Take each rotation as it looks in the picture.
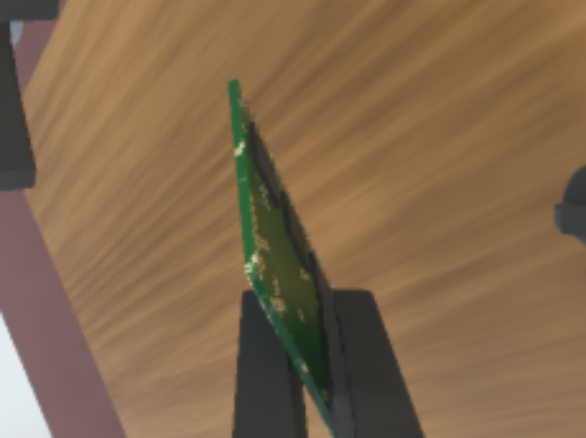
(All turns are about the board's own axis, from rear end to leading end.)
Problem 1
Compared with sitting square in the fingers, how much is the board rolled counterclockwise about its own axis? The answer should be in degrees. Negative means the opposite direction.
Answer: 23.2

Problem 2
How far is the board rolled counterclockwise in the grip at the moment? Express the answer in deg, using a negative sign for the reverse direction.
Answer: 23.2
